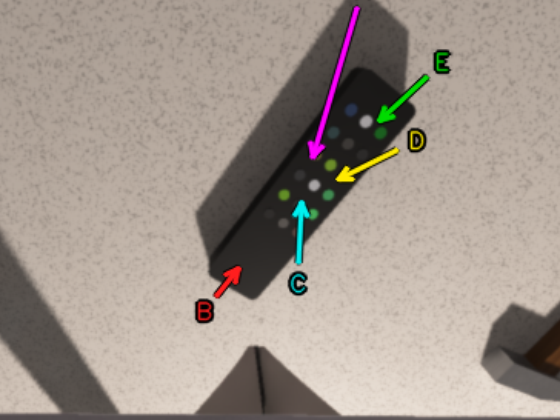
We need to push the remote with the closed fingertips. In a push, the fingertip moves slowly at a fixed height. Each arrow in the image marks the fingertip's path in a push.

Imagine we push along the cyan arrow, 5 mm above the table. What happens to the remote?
It slides, and turns clockwise by about 15° (seen from above).
